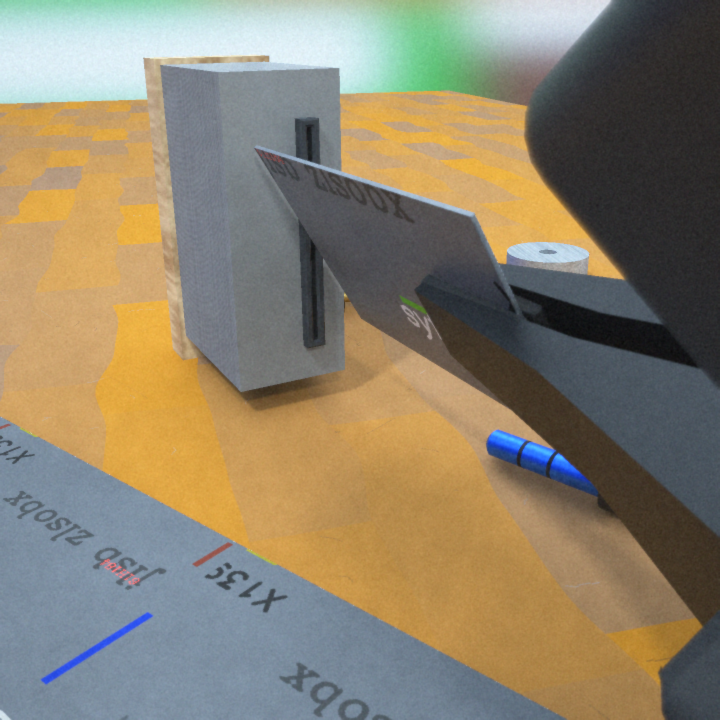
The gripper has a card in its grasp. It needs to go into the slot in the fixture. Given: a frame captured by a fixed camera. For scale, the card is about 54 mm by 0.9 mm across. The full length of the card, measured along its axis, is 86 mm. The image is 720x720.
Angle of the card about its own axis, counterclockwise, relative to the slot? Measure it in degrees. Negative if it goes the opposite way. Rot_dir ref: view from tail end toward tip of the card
31

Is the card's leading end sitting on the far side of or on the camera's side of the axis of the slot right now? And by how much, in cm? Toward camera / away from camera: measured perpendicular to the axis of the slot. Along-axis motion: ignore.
0.1 cm to the camera's side

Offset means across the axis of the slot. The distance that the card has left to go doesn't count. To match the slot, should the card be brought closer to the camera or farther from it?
Farther
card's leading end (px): (312, 238)
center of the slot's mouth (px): (313, 238)
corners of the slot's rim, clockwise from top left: (308, 132), (312, 131), (319, 335), (314, 336)
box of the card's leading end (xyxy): [256, 150, 360, 314]
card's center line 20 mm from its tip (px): (349, 256)
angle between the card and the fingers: 0 degrees
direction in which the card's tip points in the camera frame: [-0.47, -0.33, 0.82]
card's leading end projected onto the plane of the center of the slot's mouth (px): (309, 236)
